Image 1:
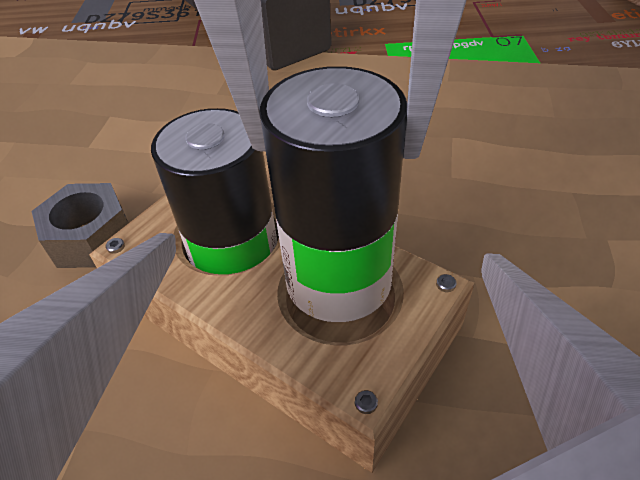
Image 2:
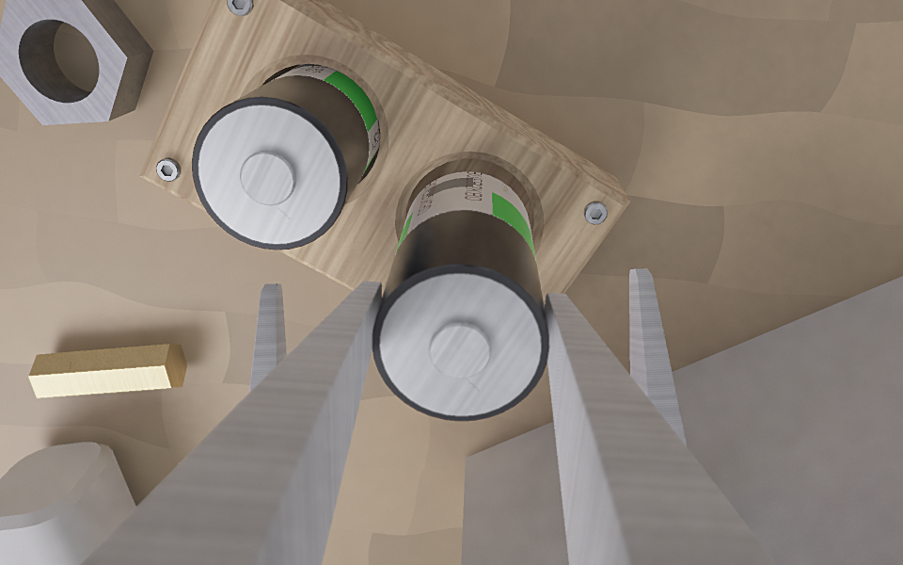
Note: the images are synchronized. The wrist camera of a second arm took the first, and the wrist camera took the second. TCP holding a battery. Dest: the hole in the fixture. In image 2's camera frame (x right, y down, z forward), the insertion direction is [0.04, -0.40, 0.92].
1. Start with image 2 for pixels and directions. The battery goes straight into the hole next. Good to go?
Yes. It's lined up and straight, so guide it straight in.
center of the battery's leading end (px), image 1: (338, 278)
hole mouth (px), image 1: (340, 290)
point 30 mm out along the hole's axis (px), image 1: (337, 204)
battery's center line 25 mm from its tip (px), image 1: (336, 205)
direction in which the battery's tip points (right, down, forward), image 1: [0.05, 0.67, 0.74]
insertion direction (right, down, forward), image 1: [0.05, 0.67, 0.74]
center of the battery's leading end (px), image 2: (467, 232)
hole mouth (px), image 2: (469, 224)
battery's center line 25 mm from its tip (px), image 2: (464, 279)
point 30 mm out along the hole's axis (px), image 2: (466, 280)
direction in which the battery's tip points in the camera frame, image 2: [0.04, -0.40, 0.92]
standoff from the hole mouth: 4.8 mm
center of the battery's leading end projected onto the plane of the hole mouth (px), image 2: (467, 224)
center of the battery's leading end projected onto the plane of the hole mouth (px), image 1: (339, 290)
